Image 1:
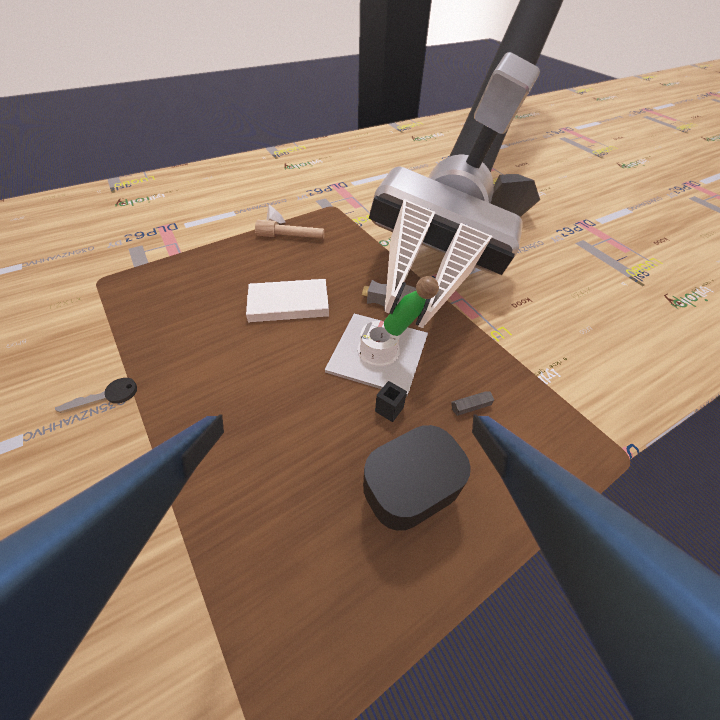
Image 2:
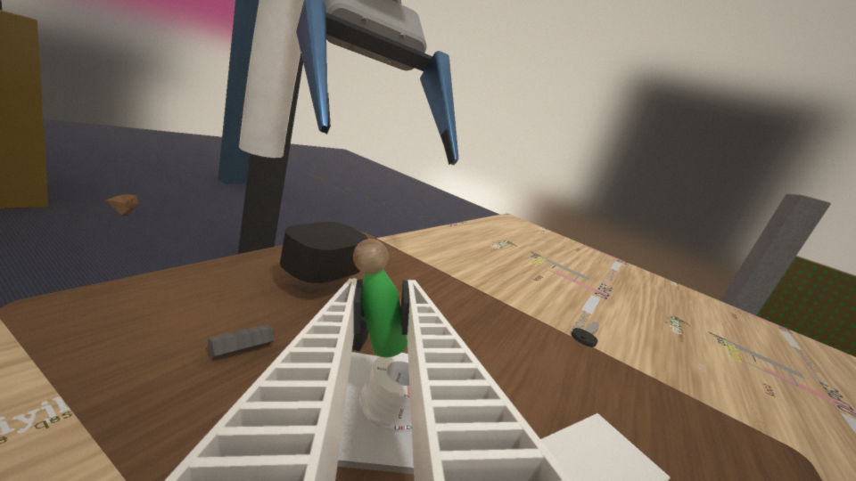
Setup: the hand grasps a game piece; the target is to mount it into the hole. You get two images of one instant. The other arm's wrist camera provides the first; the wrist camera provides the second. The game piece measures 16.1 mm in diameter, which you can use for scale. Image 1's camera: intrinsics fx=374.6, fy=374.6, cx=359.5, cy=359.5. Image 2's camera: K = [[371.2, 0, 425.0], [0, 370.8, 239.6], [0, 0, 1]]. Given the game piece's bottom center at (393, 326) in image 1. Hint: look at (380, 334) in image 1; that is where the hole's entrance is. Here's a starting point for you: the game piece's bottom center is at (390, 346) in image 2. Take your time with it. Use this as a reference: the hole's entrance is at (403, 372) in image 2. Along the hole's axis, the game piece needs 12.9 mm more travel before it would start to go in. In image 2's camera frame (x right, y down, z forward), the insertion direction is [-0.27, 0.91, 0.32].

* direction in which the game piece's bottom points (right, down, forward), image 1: [-0.41, 0.48, 0.78]
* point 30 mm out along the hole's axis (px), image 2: (420, 320)
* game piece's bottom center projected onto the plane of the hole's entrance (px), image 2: (383, 368)
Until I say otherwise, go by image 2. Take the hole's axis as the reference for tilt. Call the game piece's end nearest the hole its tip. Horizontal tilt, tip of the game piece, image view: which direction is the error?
Right
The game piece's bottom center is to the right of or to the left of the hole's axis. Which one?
left
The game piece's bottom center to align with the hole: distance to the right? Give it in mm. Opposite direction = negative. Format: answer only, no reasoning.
10
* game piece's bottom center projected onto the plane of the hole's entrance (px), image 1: (391, 338)
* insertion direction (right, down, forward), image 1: [-0.02, 0.63, 0.78]
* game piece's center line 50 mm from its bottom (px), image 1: (430, 283)
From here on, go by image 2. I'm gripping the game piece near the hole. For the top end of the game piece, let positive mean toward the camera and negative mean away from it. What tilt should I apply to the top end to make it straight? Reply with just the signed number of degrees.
-6.7
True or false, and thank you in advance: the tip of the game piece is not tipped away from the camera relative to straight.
False
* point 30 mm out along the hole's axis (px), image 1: (382, 305)
